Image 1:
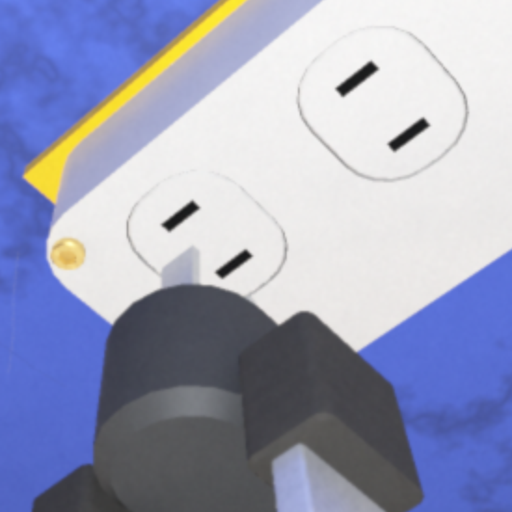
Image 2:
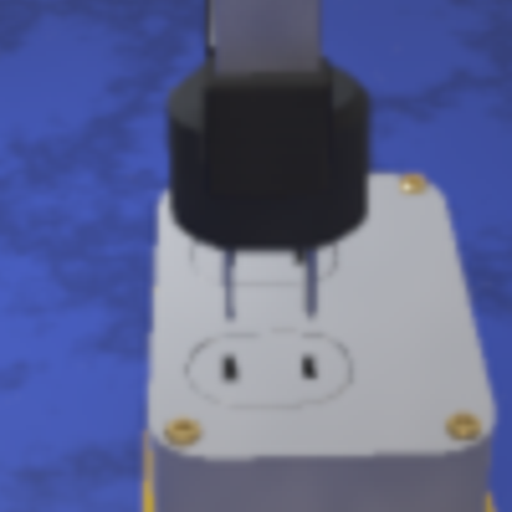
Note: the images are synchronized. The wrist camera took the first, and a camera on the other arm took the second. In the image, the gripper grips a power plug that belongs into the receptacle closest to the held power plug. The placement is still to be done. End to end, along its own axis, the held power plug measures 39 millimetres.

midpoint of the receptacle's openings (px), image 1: (207, 240)
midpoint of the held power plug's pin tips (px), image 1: (209, 283)
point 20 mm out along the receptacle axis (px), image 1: (210, 321)
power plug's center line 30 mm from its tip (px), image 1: (211, 433)
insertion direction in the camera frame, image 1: [-0.01, -0.48, 0.88]
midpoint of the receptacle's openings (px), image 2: (269, 367)
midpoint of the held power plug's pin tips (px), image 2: (269, 309)
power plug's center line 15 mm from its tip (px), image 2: (269, 227)
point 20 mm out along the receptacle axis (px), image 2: (269, 261)
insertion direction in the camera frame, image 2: [-0.03, 0.84, 0.54]
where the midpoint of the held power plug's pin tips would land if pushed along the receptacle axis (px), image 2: (269, 367)
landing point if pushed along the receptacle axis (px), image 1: (207, 240)

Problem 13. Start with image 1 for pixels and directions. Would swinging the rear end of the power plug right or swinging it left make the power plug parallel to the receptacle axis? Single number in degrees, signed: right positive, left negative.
0.8
